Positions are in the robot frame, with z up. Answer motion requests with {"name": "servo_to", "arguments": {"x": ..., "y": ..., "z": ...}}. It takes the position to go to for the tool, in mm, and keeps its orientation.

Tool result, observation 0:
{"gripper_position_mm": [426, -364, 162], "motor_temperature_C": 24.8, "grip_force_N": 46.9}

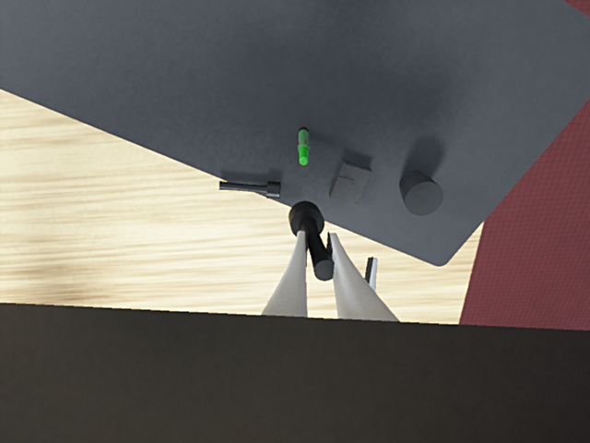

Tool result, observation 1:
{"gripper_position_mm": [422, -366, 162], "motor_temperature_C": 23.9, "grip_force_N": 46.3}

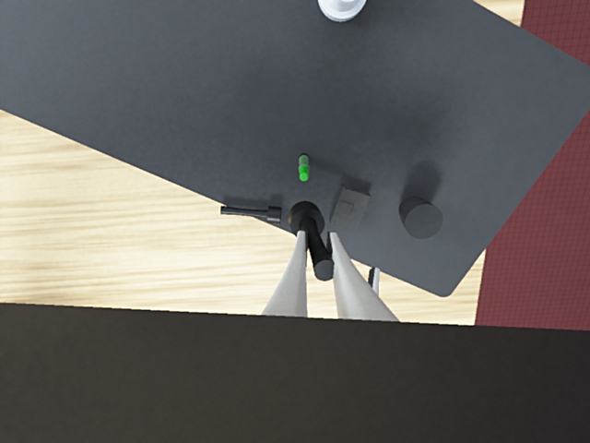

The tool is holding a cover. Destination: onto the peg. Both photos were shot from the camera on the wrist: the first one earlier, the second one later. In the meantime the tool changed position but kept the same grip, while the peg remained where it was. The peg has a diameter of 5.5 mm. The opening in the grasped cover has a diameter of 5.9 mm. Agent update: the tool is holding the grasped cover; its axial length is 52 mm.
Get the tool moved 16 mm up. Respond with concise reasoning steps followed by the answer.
Now at [422, -366, 162]
Move by [0, 0, 16]
x: 422 + 0 = 422
y: -366 + 0 = -366
z: 162 + 16 = 178
Final answer: {"name": "servo_to", "arguments": {"x": 422, "y": -366, "z": 178}}

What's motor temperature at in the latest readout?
23.9 C
